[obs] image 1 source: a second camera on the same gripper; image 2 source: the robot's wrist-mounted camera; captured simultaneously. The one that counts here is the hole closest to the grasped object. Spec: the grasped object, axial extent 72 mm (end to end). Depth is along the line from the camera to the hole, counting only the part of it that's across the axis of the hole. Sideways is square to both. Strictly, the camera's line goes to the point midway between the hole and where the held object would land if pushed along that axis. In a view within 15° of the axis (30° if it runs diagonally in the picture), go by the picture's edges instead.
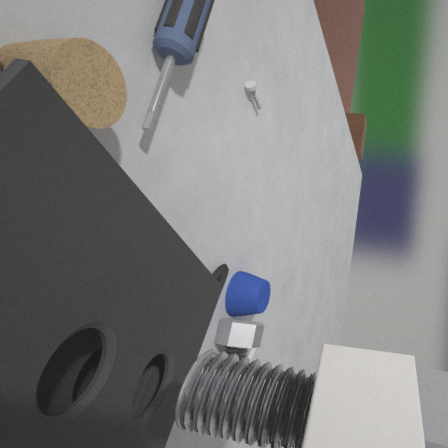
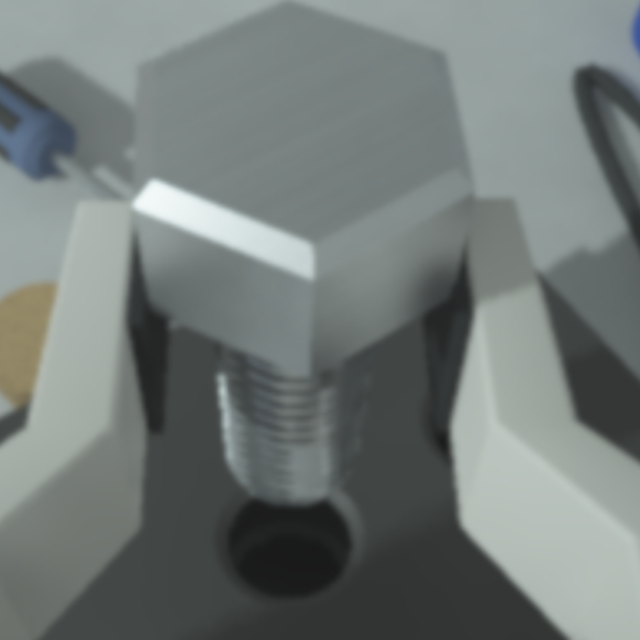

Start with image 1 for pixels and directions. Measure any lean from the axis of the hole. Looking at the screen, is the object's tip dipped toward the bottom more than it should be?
No
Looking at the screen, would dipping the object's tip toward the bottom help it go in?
Yes
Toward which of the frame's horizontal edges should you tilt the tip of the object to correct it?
Toward the bottom edge
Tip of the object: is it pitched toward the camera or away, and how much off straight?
Away, 2°
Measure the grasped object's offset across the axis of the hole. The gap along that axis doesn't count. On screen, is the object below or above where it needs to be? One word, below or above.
above
